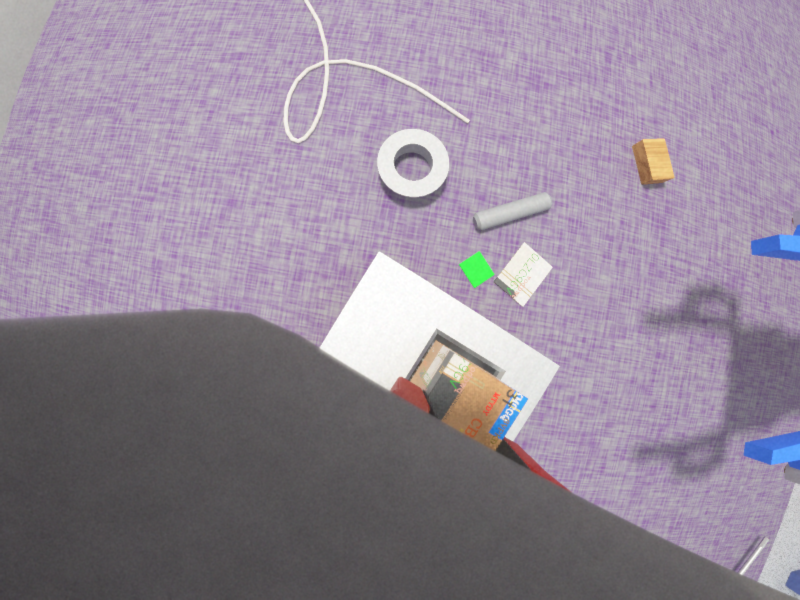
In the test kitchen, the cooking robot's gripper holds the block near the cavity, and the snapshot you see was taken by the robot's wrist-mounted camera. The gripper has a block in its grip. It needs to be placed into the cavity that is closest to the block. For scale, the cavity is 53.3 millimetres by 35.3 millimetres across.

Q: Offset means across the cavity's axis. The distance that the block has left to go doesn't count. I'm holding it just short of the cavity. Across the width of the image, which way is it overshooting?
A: To the left.
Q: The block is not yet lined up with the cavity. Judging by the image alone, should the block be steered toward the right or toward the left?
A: Toward the right
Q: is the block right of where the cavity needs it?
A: no
